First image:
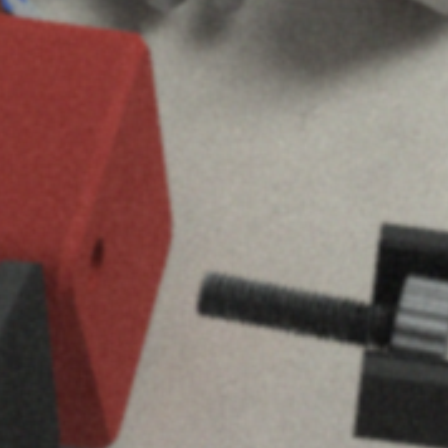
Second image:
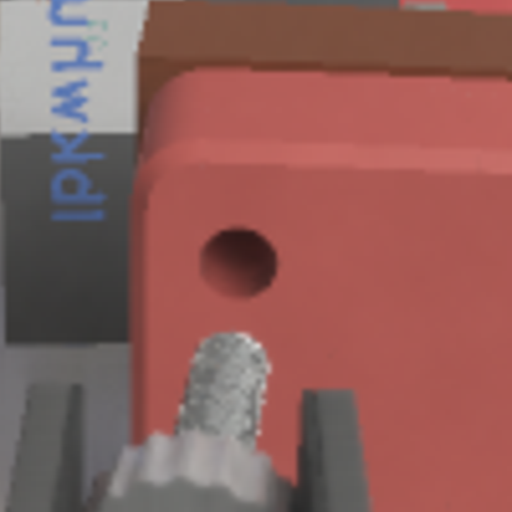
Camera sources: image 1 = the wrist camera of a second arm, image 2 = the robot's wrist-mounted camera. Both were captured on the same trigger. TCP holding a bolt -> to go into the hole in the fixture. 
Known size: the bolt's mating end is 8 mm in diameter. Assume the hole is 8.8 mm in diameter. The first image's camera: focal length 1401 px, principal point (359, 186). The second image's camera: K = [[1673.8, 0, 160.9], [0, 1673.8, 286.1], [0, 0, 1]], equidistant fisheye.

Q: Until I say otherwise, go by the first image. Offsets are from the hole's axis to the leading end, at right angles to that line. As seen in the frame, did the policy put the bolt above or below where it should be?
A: Below
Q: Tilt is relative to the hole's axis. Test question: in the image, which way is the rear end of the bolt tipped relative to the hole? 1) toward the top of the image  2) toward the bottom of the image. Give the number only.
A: 2
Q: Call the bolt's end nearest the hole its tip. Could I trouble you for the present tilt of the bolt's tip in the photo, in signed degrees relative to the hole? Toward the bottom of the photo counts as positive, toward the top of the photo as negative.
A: -2°
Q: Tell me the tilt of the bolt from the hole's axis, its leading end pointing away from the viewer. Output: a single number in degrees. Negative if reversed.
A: 4
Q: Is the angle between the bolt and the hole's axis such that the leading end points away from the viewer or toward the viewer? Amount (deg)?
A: away, 4 deg
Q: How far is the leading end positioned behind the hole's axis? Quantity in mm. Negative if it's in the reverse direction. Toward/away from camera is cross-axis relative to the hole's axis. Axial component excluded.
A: 3
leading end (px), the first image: (203, 292)
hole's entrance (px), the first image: (96, 264)
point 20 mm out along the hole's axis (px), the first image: (217, 282)
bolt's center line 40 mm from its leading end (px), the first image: (443, 340)
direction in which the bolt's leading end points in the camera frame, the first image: [-0.97, -0.18, 0.13]
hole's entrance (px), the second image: (238, 264)
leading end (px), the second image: (230, 364)
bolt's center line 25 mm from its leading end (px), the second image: (204, 484)
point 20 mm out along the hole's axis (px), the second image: (235, 347)
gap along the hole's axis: 18 mm
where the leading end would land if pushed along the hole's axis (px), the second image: (233, 290)
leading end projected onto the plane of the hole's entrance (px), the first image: (97, 276)
